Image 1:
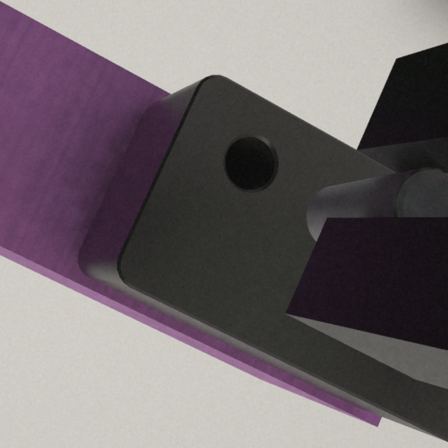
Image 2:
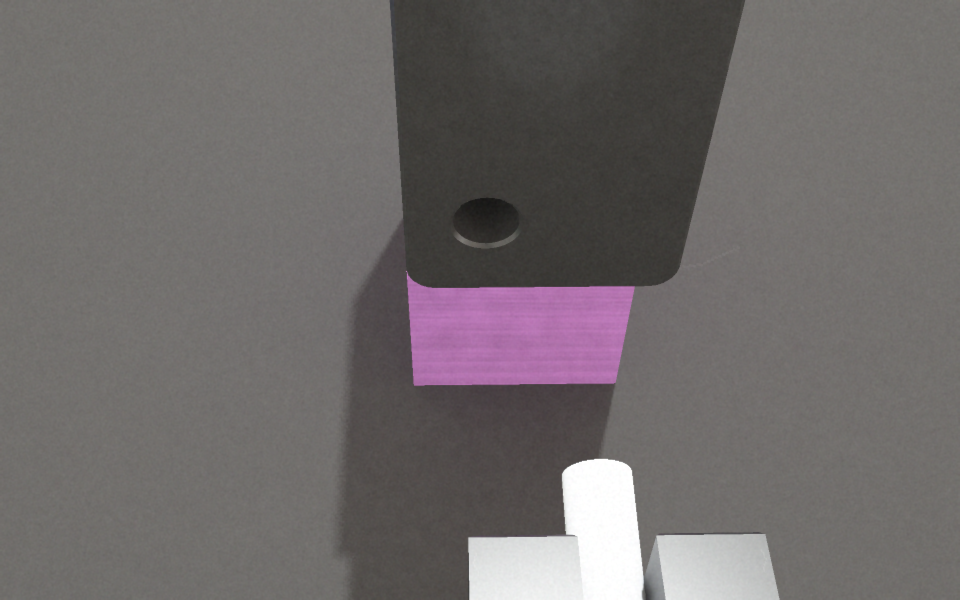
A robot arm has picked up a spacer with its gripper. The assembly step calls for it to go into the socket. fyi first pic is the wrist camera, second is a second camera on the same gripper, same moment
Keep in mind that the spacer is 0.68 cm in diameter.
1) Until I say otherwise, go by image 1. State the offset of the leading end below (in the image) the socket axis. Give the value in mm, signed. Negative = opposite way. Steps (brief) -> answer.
Leading end at (337, 218), socket at (251, 163)
Gap along the axis ≈ 32.2 mm
Pushed straight in, it lands at (216, 221)
Its miss has a component of 54.1 px down in the image
Scale that way ≈ 6.99 px/mm
Offset = 54.1 / 6.99 = 7.7 mm
Final answer: 7.7

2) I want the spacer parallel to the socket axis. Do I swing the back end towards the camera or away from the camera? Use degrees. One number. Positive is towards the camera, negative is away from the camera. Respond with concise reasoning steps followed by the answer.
Leading end at (337, 218)
10 mm back along its center line: (388, 212)
If it were straight, that would be at (395, 216)
The difference has a component of 6.8 px towards the camera
At about 9.75 px/mm, that's 6.8 / 9.75 = 0.7 mm
Its back end leans asin(0.7 / 10) = 4° that way, so its leading end points away from the camera
Final answer: -4

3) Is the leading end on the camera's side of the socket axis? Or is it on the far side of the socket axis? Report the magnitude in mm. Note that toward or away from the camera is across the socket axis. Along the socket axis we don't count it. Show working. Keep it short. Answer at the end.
Image 1: leading end at (337, 218), socket at (251, 163)
Image 2: leading end at (596, 474), socket at (486, 223)
Let g be the gap along the axis, d the offset away from image 1's camera, and s the offset downward in image 1
s ≈ 7.7 mm
In image 1 it looks 7.6 mm out along the axis: 0.43 g + 0.9 d - 0.07 s = 7.6
In image 2 it looks 24.7 mm out along the axis: 0.73 g - 0.59 d - 0.34 s = 24.7
Solving: g = 32.3 mm, d = -6.4 mm
Final answer: camera's side, 6.4 mm

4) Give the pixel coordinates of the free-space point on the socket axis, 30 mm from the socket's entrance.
(370, 140)

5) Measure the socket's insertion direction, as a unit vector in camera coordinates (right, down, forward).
[-0.22, 0.01, 0.98]

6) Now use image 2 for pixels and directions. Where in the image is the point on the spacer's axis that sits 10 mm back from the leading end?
(605, 574)

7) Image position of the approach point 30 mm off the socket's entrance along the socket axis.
(494, 450)

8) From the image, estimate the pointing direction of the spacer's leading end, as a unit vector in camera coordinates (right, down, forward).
[-0.02, -0.83, 0.56]

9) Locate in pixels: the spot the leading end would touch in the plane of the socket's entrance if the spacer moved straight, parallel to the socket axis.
(571, 229)
